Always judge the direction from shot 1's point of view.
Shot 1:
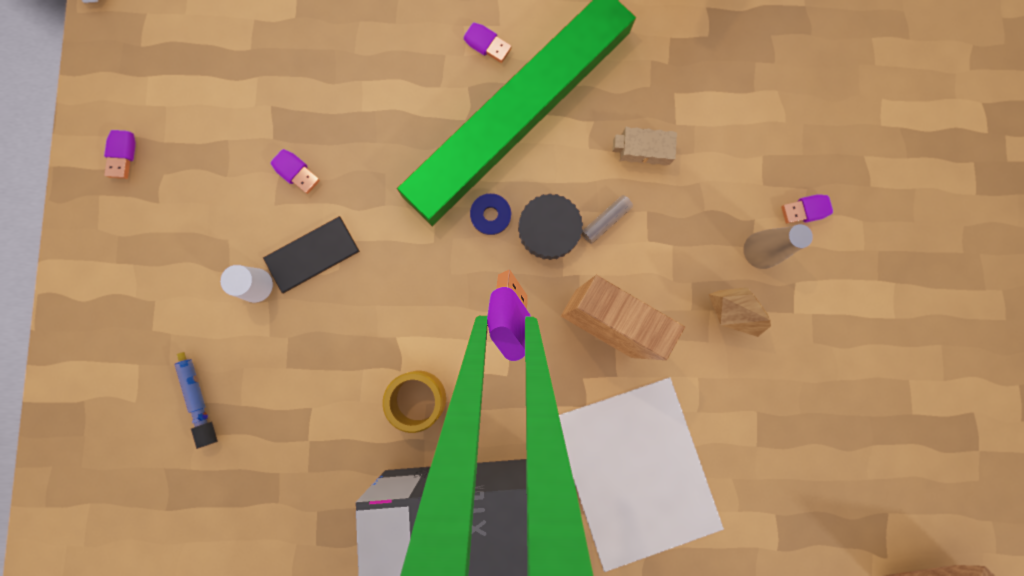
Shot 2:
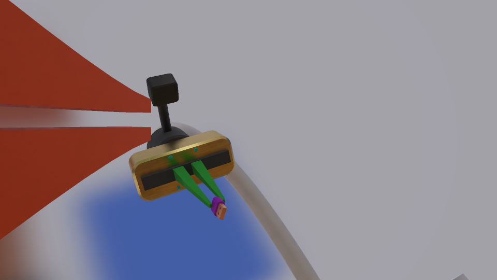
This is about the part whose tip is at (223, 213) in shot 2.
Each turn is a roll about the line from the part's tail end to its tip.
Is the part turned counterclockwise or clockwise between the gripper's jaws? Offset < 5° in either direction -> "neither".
Counterclockwise
